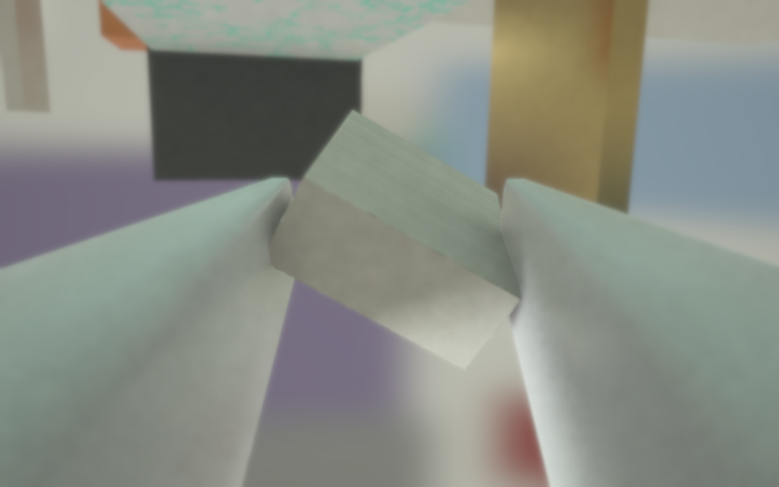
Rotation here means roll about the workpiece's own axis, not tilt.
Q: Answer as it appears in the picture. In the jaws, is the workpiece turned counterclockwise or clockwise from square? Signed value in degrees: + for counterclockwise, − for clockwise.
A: -30
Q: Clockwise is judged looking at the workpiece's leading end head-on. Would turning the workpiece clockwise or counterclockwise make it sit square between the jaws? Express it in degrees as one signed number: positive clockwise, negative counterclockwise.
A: 30
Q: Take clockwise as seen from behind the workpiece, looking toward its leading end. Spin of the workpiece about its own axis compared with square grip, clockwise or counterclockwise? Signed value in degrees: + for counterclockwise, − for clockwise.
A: -30
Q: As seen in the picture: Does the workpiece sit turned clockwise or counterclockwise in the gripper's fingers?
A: Clockwise
